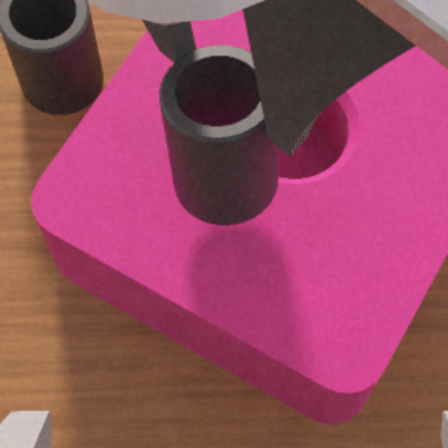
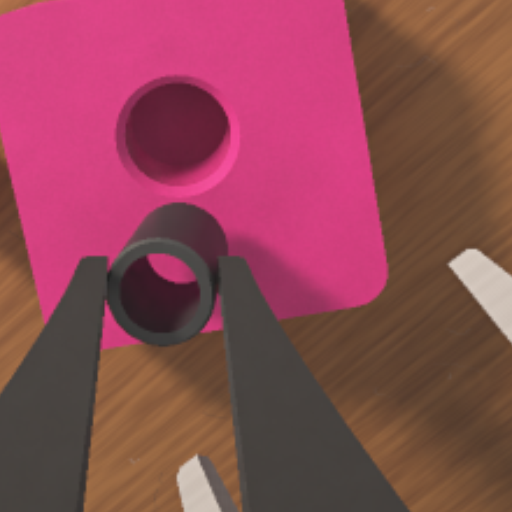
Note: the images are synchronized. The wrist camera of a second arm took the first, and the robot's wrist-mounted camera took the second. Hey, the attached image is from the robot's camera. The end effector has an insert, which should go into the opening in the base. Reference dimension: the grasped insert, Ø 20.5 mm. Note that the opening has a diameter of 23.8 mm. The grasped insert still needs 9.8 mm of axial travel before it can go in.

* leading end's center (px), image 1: [226, 179]
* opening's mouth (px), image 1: [293, 124]
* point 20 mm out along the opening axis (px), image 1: [300, 75]
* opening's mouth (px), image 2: [177, 136]
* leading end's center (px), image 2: [180, 249]
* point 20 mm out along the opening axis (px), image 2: [175, 158]
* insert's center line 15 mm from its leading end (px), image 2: [170, 270]
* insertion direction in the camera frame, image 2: [0.04, -0.16, 0.99]
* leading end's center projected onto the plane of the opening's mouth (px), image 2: [181, 234]
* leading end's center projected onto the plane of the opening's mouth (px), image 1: [225, 199]
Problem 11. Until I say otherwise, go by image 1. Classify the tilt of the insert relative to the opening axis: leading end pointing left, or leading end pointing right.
right
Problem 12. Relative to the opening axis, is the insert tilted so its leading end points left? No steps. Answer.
no
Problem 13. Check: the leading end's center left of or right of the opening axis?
left
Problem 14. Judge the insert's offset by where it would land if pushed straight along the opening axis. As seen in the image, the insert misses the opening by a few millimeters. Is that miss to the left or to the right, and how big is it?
To the left, 12.8 mm
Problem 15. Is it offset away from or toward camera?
Toward
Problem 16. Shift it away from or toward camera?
Away
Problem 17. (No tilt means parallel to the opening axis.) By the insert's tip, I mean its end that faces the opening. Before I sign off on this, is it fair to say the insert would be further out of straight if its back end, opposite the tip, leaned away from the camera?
Yes
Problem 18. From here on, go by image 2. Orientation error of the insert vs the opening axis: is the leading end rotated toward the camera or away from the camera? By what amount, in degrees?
3° away
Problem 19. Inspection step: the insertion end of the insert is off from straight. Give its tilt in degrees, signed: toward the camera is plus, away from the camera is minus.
-3°
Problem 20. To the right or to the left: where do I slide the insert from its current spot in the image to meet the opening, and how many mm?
To the left, 2.6 mm
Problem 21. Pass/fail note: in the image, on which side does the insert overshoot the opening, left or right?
Right
